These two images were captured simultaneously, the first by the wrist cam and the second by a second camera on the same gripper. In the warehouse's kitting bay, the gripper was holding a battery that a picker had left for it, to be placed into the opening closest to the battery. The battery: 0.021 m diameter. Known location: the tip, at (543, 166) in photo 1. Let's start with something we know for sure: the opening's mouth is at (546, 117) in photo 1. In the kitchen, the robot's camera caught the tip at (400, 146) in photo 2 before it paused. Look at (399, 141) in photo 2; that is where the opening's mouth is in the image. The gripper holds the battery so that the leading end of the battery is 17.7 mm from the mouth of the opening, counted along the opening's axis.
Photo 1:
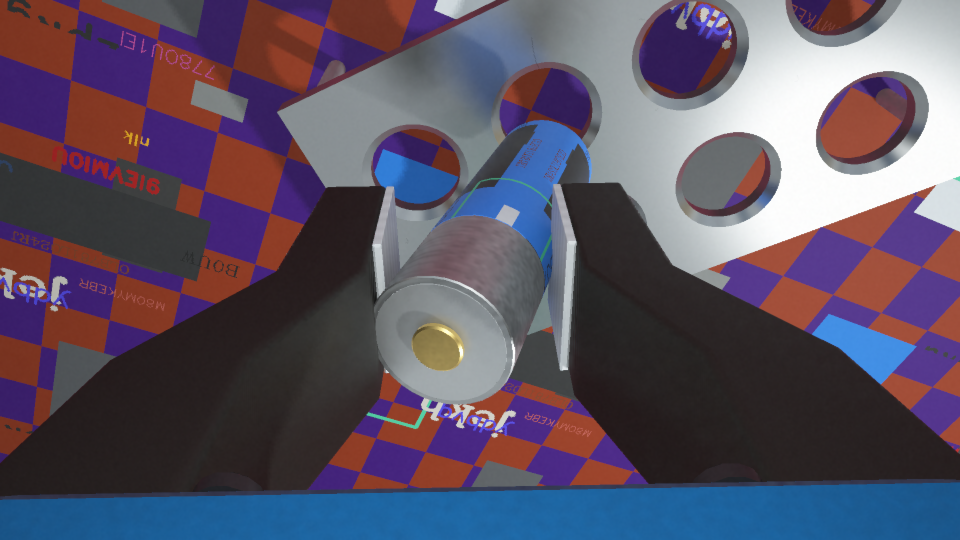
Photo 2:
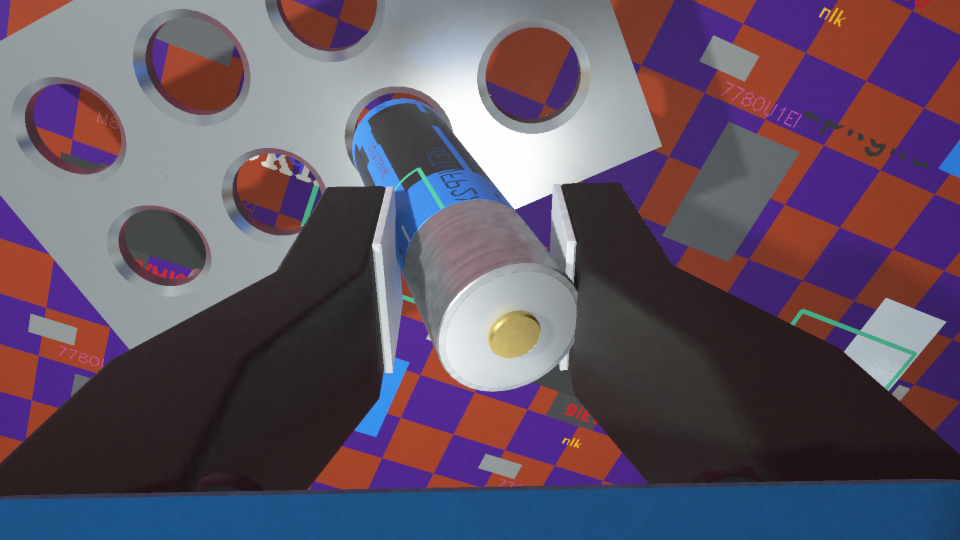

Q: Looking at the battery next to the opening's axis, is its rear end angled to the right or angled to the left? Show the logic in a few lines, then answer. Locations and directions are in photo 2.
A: Tip at (400, 146)
50 mm back along its center line: (469, 259)
If it were straight, that would be at (373, 249)
The difference has a component of 96.0 px to the right
At about 6.46 px/mm, that's 96.0 / 6.46 = 14.9 mm
Its rear end leans asin(14.9 / 50) = 17° that way, so its tip points to the left
Final answer: Right
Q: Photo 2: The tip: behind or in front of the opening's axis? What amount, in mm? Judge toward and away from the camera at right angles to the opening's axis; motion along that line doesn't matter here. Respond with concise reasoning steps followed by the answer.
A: Photo 2: tip at (400, 146), opening at (399, 141)
Photo 1: tip at (543, 166), opening at (546, 117)
Let g be the gap along the axis, d the offset away from photo 2's camera, and s the offset to the right in photo 2
s ≈ 0.6 mm
In photo 2 it looks 0.9 mm out along the axis: 0.32 g + 0.95 d = 0.9
In photo 1 it looks 10.0 mm out along the axis: 0.37 g - 0.77 d - 0.52 s = 10.0
Solving: g = 17.5 mm, d = -5.0 mm
Final answer: 5.0 mm in front
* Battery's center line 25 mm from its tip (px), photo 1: (516, 212)
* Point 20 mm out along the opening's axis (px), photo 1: (555, 151)
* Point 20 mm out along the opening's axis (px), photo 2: (391, 169)
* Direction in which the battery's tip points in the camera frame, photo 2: [-0.31, -0.50, 0.81]
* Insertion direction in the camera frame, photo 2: [-0.01, -0.47, 0.88]
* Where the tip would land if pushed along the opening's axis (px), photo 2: (407, 122)
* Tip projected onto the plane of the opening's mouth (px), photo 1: (537, 135)
